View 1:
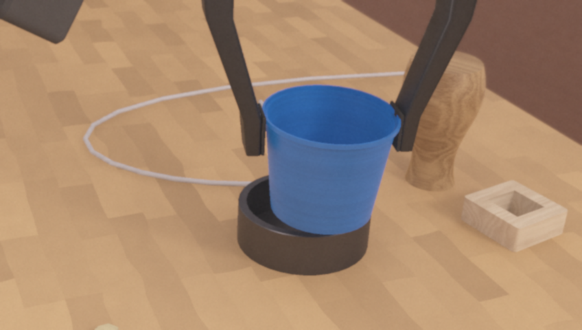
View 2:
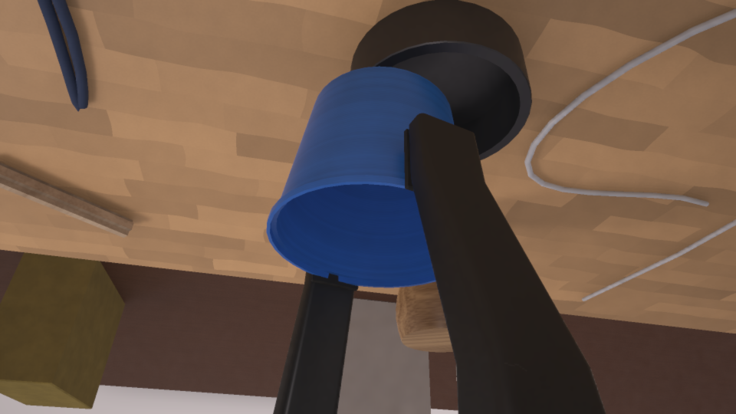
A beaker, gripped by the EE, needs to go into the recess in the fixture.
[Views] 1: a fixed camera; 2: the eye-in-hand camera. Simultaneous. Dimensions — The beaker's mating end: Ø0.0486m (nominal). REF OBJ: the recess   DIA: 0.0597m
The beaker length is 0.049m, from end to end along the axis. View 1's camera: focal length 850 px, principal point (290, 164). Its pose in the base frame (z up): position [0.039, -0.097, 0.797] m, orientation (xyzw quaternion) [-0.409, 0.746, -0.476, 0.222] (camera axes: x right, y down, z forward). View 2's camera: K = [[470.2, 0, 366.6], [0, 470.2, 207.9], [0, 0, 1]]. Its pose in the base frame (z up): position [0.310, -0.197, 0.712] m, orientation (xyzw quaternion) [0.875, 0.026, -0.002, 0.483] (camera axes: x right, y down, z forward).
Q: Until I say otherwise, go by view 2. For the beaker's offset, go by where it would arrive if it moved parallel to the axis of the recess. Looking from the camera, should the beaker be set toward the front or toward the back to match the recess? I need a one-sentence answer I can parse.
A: It should be set toward the back.

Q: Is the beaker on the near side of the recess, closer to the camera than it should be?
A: Yes

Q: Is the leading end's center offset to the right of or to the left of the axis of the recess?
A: left

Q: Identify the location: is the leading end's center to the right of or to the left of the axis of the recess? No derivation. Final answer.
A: left

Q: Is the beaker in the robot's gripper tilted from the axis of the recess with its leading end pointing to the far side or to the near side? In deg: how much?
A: far side, 1°

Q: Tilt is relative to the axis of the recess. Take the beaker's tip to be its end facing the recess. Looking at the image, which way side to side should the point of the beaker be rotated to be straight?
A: Left

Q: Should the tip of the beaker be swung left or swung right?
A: It should be swung left.
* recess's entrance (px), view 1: (305, 201)
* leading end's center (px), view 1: (321, 206)
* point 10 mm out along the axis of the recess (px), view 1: (306, 184)
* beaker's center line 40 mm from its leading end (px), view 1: (329, 131)
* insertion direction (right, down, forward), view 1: [-0.06, 0.89, 0.45]
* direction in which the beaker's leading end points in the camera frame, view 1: [-0.08, 0.87, 0.48]
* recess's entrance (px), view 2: (437, 116)
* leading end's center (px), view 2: (382, 121)
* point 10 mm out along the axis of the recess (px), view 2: (439, 137)
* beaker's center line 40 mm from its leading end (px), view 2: (375, 217)
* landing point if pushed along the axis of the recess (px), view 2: (382, 101)
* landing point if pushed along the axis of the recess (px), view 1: (319, 223)

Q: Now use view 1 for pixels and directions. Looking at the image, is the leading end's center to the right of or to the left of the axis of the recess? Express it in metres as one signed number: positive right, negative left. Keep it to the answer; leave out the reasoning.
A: 0.0081

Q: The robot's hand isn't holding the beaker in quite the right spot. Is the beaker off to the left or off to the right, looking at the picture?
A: It's off to the right.

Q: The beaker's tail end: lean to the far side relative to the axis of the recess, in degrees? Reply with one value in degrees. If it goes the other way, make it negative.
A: -2

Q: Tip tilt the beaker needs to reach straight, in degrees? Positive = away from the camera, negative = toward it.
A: -2°
